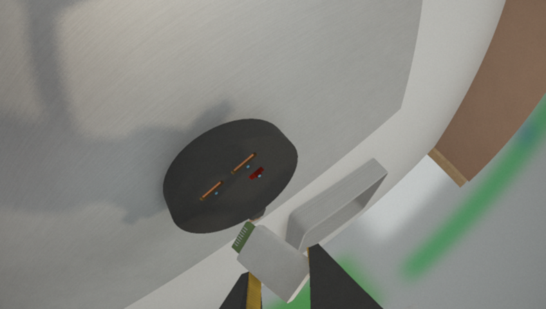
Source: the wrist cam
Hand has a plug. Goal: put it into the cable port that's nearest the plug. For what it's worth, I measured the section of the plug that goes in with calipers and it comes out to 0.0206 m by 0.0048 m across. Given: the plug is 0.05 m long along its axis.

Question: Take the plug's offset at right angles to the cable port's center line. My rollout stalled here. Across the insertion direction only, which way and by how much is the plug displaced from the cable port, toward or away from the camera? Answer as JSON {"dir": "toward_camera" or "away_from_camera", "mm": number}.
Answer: {"dir": "away_from_camera", "mm": 5.4}

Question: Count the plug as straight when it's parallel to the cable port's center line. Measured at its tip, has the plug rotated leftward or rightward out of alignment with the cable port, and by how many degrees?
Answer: Leftward, 15°

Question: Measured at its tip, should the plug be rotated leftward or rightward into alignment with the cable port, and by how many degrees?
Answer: Rightward, 15°

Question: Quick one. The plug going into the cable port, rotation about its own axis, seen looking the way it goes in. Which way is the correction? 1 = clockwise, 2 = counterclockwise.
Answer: 1

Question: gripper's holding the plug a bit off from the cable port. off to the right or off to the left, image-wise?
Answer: to the right

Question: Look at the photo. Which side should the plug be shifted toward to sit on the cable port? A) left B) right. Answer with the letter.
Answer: A

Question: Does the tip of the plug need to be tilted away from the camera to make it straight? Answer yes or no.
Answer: no
